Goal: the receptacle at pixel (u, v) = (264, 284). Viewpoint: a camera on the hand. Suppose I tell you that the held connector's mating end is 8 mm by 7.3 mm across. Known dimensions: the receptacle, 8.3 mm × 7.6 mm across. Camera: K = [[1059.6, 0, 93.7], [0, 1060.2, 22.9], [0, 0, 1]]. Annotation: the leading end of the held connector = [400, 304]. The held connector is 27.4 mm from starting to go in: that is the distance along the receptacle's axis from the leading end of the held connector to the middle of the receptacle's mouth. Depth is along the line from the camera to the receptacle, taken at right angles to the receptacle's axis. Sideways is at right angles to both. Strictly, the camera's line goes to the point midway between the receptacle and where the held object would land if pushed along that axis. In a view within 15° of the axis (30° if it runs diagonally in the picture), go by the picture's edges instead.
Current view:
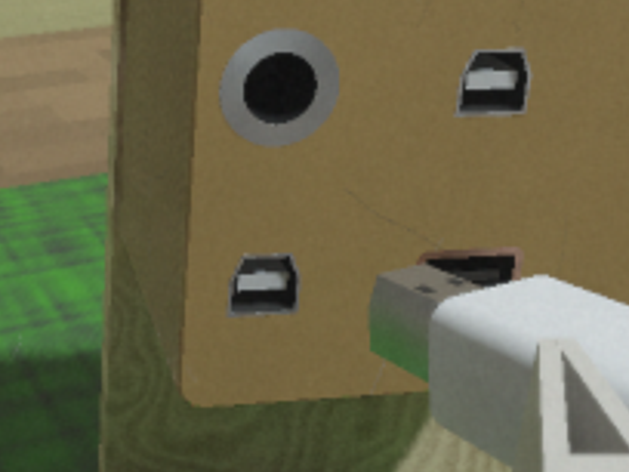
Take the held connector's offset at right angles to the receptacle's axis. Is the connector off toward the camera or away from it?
toward
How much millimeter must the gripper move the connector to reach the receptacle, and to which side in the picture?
11.1 mm to the left
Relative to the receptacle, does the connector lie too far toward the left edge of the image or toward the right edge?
It lies too far toward the right edge.
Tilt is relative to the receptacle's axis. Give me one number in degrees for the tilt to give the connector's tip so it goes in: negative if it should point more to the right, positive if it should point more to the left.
-19°
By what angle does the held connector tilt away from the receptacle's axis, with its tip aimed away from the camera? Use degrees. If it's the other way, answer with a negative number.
1
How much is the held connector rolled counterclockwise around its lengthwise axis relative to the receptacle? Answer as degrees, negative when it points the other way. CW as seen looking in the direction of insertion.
2
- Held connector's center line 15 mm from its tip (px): [518, 360]
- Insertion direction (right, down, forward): [-0.15, -0.28, 0.95]
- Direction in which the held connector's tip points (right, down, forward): [-0.40, -0.07, 0.92]
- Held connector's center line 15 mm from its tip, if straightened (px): [475, 400]
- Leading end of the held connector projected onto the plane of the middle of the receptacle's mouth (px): [306, 184]
